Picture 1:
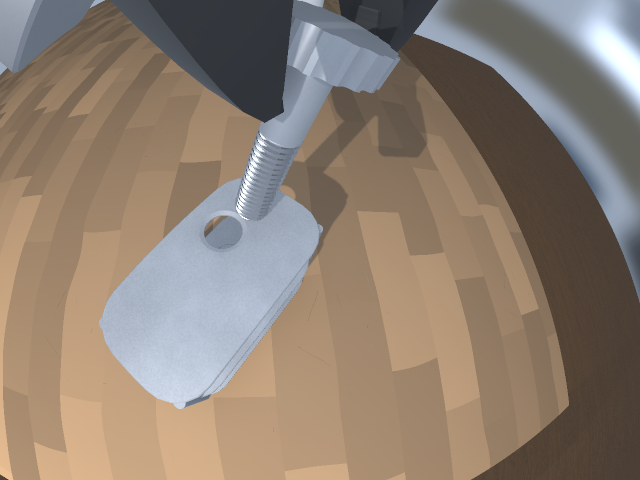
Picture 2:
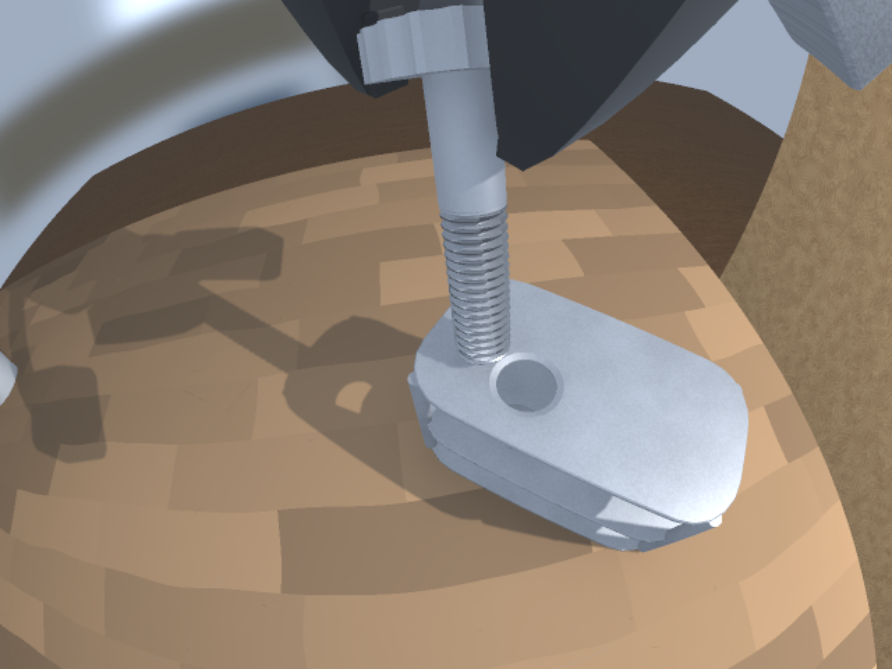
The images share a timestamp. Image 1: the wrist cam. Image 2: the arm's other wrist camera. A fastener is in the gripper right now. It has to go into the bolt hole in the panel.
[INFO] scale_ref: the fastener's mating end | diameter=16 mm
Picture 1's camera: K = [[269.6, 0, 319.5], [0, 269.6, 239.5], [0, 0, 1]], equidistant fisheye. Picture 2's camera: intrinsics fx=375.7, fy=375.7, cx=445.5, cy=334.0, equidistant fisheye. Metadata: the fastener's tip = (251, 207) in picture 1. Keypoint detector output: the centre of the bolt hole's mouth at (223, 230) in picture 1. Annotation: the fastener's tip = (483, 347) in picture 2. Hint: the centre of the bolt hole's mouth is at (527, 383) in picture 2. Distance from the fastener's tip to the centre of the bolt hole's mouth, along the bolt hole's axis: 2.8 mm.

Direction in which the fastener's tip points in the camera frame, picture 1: [-0.42, 0.49, 0.76]
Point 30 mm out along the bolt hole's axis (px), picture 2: (543, 311)
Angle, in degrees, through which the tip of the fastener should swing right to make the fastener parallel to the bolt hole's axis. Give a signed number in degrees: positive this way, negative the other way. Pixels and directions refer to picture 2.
-6
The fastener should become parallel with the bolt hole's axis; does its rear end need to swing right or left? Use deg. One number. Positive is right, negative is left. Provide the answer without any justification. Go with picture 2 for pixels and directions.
6
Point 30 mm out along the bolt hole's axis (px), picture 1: (215, 185)
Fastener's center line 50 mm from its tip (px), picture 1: (288, 116)
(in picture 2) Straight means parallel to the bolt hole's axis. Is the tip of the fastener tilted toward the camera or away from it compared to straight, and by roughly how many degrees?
Toward the camera, 12°
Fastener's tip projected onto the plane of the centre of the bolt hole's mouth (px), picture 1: (251, 210)
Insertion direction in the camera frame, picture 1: [-0.20, 0.48, 0.85]
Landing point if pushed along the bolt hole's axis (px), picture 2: (482, 353)
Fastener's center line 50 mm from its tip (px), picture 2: (470, 174)
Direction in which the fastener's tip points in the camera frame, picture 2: [0.11, 0.78, 0.62]
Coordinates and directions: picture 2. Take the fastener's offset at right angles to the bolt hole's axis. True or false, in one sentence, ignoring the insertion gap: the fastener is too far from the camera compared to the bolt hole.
True, it is too far from the camera.
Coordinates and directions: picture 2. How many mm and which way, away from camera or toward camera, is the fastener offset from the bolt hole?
8 mm away from the camera.
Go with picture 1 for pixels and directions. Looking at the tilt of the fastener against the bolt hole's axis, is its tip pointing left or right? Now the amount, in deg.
Left, 13°
